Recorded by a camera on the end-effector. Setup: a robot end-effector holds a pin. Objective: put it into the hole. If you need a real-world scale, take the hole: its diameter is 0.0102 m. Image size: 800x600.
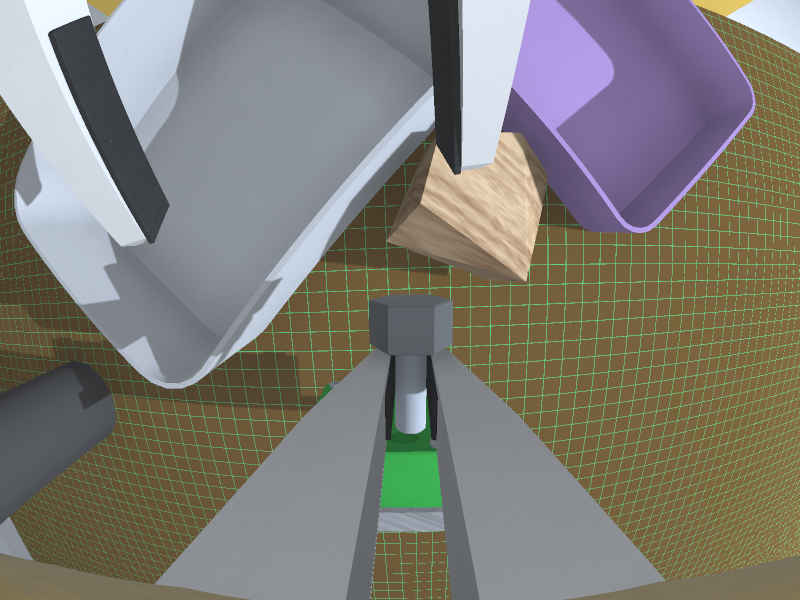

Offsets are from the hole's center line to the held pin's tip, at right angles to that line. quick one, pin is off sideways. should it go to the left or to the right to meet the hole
to the left
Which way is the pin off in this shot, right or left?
It's off to the right.
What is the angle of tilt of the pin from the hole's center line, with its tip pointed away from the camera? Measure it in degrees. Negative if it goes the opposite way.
0
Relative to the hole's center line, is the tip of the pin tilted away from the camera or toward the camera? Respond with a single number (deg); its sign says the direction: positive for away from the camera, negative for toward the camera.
0
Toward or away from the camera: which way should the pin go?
Away from the camera
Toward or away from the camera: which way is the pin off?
Toward the camera
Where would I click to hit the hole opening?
(404, 436)
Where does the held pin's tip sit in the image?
(410, 428)
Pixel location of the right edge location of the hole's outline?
(418, 436)
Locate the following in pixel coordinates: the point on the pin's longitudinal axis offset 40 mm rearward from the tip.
(410, 310)
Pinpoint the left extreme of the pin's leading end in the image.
(398, 428)
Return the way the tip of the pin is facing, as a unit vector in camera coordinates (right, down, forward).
[0.00, 0.99, 0.16]
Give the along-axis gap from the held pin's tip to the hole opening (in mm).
7 mm
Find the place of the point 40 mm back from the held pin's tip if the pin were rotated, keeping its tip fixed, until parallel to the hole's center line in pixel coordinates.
(410, 310)
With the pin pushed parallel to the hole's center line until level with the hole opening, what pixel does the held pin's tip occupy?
(410, 447)
